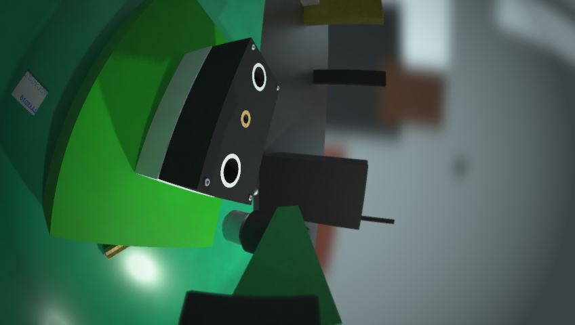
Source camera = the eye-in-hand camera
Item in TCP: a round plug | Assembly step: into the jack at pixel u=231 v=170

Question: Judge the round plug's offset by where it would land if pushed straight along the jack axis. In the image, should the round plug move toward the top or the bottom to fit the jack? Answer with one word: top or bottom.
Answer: top
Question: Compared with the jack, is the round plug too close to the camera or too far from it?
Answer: Too close
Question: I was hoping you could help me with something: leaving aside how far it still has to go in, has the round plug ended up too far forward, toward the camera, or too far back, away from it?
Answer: forward
